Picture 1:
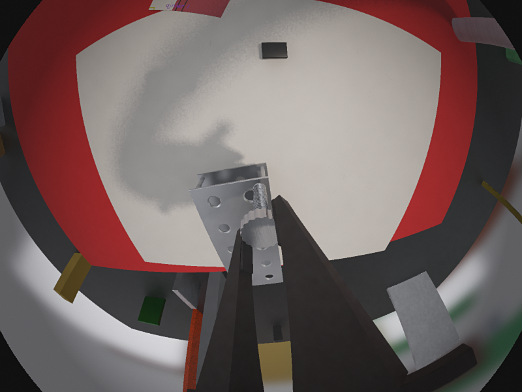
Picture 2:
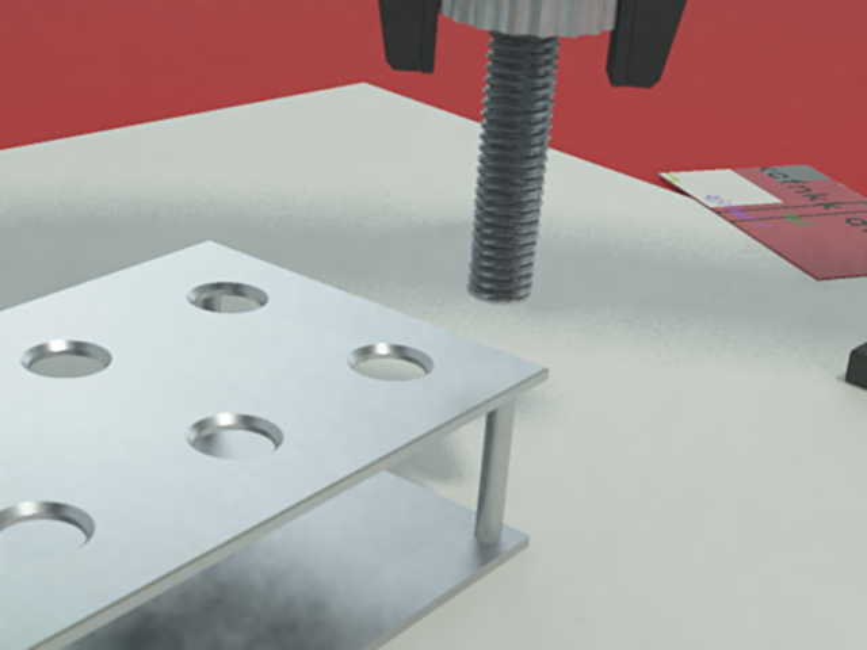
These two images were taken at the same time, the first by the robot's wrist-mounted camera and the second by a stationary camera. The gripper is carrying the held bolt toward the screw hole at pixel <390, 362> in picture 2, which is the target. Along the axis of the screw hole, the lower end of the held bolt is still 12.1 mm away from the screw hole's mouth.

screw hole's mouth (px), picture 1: (250, 196)
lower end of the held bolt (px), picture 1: (259, 188)
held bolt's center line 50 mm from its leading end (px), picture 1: (261, 226)
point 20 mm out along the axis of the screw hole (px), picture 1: (250, 208)
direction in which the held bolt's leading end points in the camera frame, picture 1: [-0.04, -0.55, 0.84]
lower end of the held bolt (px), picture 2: (499, 292)
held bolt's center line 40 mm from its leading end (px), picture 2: (521, 64)
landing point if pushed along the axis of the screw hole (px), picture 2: (492, 356)
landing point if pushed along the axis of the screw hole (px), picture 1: (259, 181)
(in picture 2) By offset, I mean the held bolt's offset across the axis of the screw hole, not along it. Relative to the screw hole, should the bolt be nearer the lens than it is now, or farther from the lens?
Nearer
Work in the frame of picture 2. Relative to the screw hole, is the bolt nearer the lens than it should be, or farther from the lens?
Farther
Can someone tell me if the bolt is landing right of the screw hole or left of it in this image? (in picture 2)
It's landing right of it.
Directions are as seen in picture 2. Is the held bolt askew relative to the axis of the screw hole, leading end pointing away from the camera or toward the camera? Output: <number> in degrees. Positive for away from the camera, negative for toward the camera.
0
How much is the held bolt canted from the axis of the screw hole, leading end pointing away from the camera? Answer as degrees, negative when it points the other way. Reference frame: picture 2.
0
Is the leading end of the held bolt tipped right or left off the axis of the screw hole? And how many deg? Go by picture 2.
0 degrees
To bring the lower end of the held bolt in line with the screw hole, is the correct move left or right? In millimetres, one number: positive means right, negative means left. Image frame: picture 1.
-8.5
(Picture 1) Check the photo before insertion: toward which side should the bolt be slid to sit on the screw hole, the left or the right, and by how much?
The left, 8.5 mm
